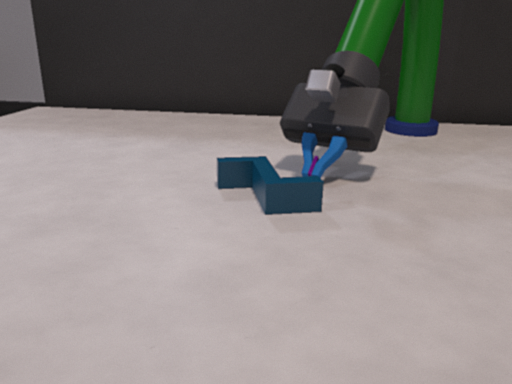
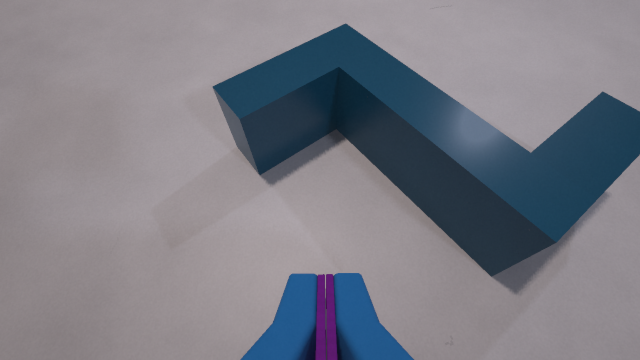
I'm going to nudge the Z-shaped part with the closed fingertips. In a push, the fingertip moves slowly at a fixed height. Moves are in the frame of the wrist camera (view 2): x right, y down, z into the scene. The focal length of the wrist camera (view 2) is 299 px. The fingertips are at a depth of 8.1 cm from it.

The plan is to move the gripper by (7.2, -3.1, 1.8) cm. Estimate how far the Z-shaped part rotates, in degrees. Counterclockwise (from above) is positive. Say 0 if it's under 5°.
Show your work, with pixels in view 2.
The push goes from (325, 292) to (543, 176).
In view 2, it goes mostly right.
The center of mass is at (411, 138). Projected to the push's height, it's at (409, 143).
The push's line passes below the center of mass.
Pushing right, below the center of mass, turns it counterclockwise.
Answer: 31
